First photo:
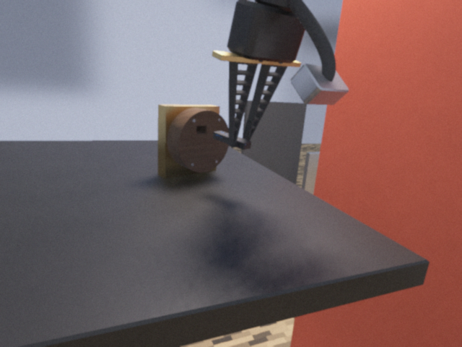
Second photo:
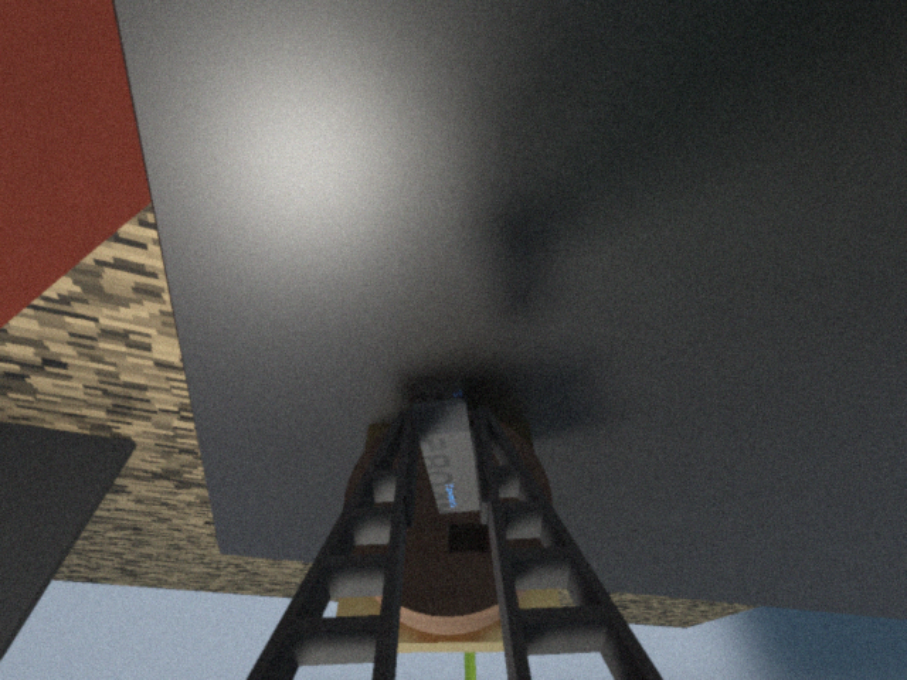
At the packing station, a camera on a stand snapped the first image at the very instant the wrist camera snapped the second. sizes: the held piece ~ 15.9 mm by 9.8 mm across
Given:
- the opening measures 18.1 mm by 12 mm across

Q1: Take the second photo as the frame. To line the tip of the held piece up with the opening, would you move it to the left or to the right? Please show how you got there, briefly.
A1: Tip at [460, 501], opening at [468, 536]
Gap along the axis ≈ 32.1 mm
Pushed straight in, it lands at [459, 533]
Its miss has a component of 9.4 px to the left
Scale that way ≈ 2.28 px/mm
Offset = 9.4 / 2.28 = 4.1 mm
Answer: Right
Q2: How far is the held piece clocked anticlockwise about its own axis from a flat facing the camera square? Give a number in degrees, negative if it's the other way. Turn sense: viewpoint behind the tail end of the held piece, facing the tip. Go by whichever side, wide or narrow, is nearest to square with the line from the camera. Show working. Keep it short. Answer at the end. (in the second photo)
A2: Across its tip, its midline runs from [442, 502] to [478, 499]
Square to the camera, that would run from [442, 505] to [477, 497]
So it's rolled about 9° clockwise
Answer: -9
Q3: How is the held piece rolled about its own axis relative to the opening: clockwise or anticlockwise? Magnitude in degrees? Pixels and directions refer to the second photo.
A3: 2° anticlockwise
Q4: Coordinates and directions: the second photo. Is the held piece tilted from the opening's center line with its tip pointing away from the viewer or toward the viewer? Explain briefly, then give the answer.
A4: If it were straight, the held piece would be seen about 24° from end-on
It's seen about 30° from end-on
Its tail end leans 30 - 24 = 6° away from the viewer, so its tip points toward the viewer
Answer: Toward
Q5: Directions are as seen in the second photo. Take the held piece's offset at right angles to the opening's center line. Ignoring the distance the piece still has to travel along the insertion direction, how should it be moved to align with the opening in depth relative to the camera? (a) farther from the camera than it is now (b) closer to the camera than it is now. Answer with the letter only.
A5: b
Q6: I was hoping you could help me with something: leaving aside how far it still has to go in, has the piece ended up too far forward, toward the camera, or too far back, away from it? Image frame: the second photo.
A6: back
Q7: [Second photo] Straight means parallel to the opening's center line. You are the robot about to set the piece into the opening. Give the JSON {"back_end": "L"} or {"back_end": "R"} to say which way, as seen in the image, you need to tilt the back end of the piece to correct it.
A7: {"back_end": "R"}
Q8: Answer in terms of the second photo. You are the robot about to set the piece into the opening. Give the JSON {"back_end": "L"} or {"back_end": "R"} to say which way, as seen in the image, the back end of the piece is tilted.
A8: {"back_end": "L"}
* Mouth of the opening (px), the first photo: [201, 129]
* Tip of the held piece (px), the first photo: [216, 134]
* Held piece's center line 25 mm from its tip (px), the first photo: [228, 138]
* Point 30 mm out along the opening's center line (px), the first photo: [213, 133]
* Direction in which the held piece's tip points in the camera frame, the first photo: [-0.73, -0.34, 0.60]
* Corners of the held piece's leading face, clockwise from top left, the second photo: [442, 493], [477, 490], [479, 508], [442, 512]
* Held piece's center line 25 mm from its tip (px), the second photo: [452, 462]
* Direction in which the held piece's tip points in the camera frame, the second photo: [0.12, 0.78, 0.61]
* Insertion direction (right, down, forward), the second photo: [0.00, 0.72, 0.70]
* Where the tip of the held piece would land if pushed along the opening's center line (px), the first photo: [203, 130]
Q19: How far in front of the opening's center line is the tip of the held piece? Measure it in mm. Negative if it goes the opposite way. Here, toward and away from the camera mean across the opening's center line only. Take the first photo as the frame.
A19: -4.3
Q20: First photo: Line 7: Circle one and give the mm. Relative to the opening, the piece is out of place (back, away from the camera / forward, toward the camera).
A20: Back, away from the camera, 4.3 mm
